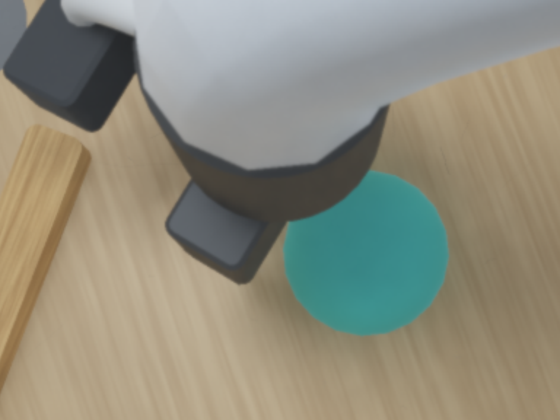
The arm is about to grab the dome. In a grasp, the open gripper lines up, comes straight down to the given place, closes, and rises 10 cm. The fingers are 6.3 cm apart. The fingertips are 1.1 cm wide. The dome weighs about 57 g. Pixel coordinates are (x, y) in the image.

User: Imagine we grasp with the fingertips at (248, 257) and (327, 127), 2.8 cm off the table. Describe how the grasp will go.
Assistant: The fingers miss it, and close on air.
